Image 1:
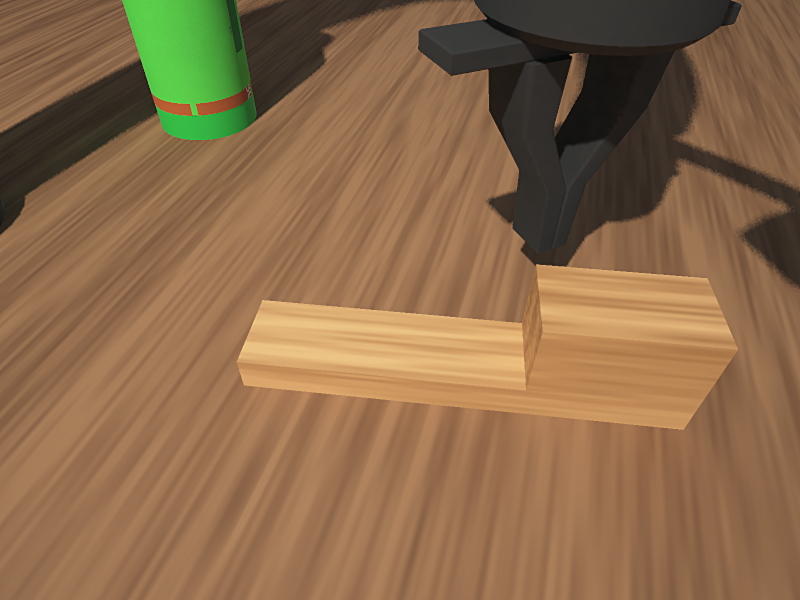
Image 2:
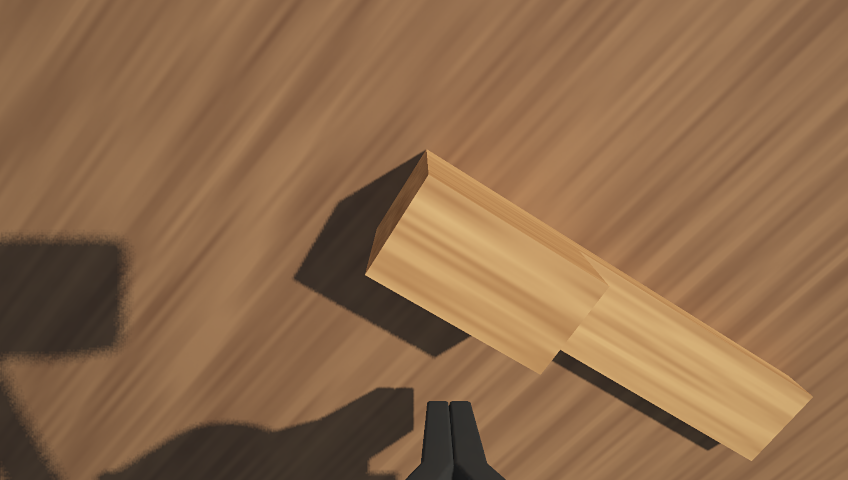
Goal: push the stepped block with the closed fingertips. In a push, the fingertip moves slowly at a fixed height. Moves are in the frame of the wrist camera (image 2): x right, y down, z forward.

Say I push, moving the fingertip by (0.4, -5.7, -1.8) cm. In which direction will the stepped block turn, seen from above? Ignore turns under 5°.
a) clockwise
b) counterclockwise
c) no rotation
a

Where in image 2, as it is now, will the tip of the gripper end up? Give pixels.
(465, 239)

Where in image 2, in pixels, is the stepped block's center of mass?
(552, 293)

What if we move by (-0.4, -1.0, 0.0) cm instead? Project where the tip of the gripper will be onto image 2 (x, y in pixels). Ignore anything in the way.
(434, 394)
